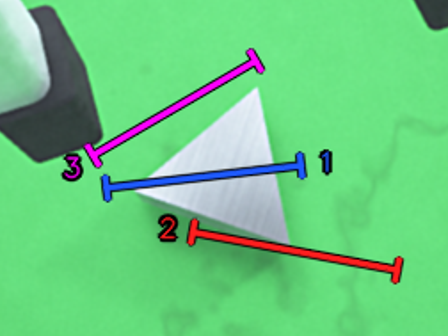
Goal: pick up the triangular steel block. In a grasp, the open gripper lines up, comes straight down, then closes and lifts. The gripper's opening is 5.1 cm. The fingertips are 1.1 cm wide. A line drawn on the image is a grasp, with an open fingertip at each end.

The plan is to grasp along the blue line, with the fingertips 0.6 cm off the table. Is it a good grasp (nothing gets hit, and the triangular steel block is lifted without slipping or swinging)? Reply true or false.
true
